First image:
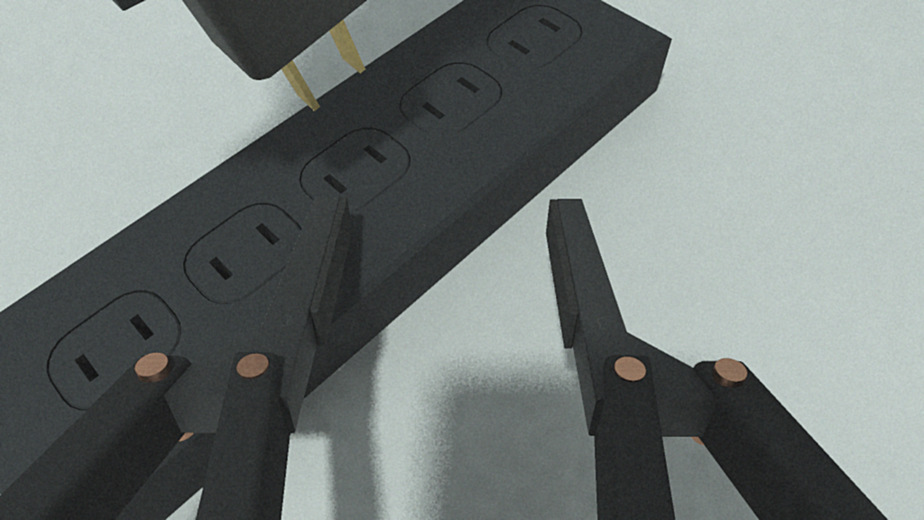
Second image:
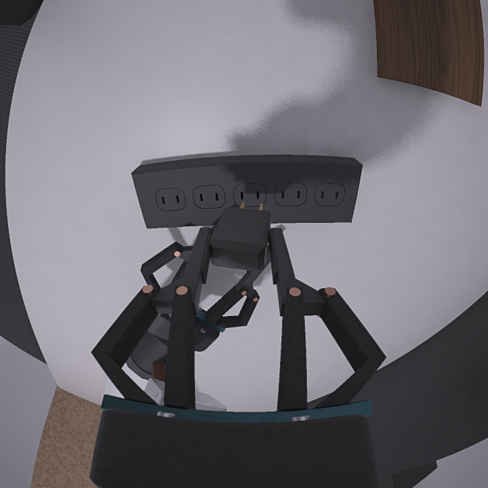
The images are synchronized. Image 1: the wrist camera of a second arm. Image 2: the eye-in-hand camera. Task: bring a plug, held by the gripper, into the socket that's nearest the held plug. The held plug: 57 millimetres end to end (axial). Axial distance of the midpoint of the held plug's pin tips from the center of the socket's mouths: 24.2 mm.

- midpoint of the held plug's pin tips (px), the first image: [332, 83]
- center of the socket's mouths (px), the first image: [355, 168]
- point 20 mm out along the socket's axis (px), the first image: [337, 108]
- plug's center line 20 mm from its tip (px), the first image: [294, 12]
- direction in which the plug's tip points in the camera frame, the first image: [0.16, 0.40, 0.90]
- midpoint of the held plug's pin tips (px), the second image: [252, 206]
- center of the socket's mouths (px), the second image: [249, 195]
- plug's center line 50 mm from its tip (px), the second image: [237, 251]
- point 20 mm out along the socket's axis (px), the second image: [250, 207]
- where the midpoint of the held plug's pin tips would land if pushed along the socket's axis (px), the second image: [252, 192]
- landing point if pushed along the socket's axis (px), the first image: [353, 158]
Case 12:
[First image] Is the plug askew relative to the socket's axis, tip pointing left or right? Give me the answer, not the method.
right
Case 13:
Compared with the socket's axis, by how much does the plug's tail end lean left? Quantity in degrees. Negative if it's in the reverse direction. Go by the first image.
9
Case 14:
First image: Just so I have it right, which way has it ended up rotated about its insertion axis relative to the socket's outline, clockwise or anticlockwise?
Clockwise
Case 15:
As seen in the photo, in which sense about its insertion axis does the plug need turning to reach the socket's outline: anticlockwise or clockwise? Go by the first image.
anticlockwise
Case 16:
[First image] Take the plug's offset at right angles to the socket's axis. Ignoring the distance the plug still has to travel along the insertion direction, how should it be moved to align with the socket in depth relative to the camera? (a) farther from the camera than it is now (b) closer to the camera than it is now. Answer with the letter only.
b
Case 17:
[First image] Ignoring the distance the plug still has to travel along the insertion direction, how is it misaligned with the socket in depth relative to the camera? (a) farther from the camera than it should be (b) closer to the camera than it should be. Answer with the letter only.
a
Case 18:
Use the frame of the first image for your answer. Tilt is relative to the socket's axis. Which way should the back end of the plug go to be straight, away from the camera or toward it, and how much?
Away from the camera, 5 degrees.
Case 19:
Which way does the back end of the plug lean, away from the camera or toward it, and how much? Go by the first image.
Toward the camera, 5 degrees.
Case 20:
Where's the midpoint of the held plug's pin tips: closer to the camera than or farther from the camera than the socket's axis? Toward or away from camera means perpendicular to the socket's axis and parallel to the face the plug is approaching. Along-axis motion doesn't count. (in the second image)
closer
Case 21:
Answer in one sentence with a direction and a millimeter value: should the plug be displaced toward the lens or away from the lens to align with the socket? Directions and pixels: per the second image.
It should be displaced 2.8 mm away from the lens.
